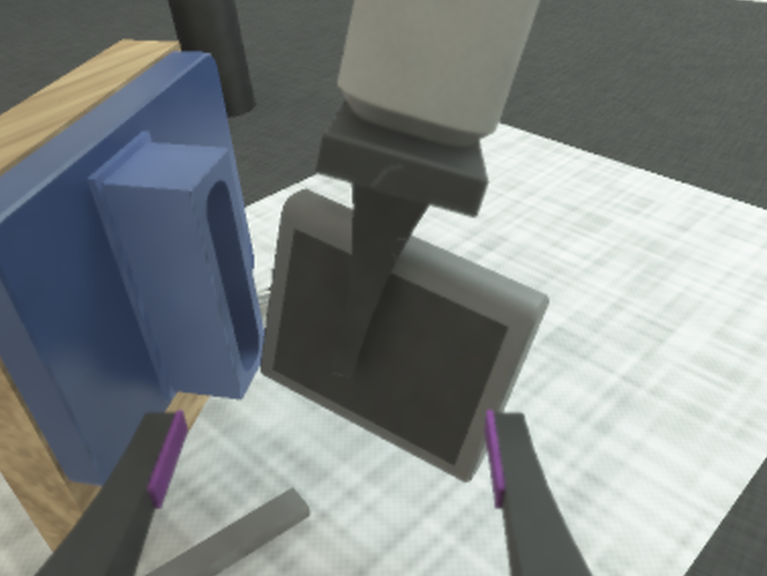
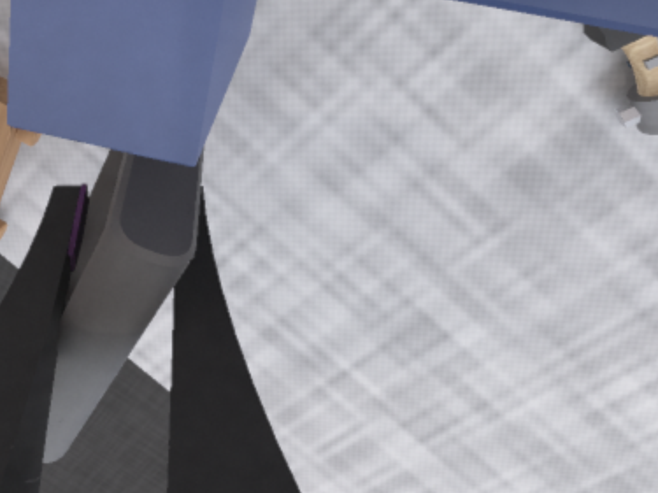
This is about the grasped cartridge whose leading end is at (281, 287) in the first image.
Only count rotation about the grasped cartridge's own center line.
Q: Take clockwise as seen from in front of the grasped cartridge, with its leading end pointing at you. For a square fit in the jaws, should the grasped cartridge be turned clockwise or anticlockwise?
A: anticlockwise
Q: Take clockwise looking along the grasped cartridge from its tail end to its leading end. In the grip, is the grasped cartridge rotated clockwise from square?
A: no
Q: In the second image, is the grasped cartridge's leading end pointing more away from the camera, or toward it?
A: toward
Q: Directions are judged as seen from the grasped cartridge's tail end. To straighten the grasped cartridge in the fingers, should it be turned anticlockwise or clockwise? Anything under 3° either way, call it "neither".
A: clockwise
